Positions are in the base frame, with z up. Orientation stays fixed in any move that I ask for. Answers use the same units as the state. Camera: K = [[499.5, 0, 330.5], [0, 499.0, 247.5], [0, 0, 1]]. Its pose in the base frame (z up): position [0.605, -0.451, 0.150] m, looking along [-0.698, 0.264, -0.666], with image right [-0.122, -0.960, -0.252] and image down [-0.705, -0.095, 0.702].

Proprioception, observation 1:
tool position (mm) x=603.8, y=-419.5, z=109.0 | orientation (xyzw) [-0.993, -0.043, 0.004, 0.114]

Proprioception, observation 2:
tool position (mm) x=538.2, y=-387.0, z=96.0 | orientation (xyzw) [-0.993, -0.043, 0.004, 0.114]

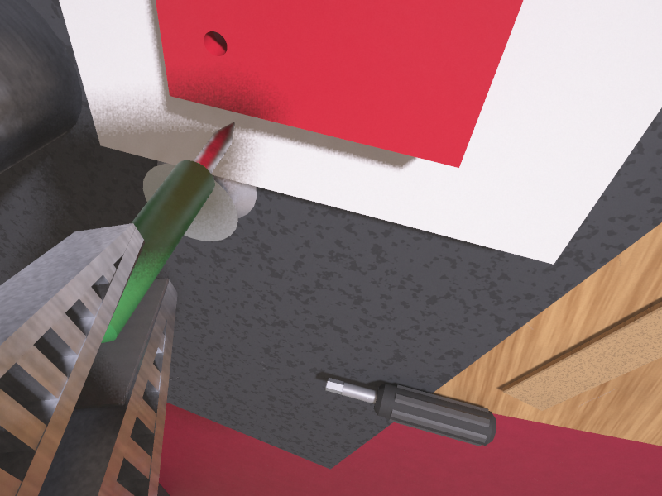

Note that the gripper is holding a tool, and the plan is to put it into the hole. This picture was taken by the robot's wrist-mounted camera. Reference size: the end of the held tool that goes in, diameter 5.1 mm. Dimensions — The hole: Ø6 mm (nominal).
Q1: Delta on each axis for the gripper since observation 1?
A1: x=-65.6, y=32.5, z=-13.0
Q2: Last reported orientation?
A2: [-0.993, -0.043, 0.004, 0.114]
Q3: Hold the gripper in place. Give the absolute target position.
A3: x=538.2, y=-387.0, z=96.0
